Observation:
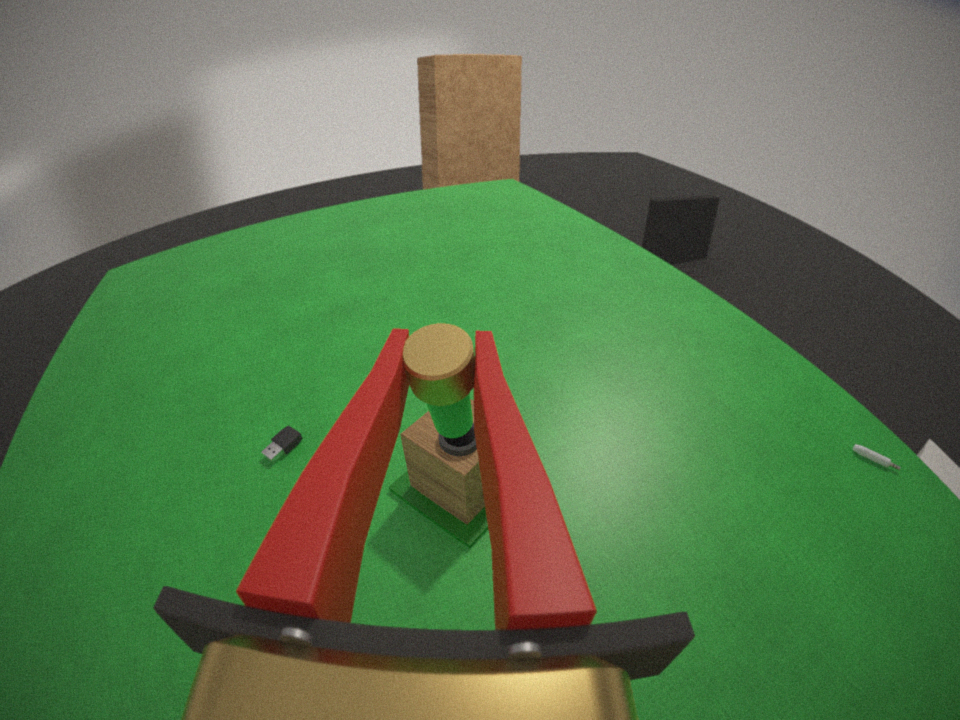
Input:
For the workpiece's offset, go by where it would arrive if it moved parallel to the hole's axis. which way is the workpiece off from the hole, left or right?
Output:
left
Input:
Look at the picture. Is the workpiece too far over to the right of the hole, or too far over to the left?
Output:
left
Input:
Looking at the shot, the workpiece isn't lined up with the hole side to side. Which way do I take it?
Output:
Right
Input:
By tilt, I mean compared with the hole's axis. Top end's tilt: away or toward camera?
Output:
toward
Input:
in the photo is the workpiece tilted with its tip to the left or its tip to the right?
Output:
right
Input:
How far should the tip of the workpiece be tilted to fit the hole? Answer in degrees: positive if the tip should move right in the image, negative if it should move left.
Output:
-5°
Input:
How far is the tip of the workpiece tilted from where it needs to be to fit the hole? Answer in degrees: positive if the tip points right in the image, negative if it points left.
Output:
+5°
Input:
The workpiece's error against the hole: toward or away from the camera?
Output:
Toward
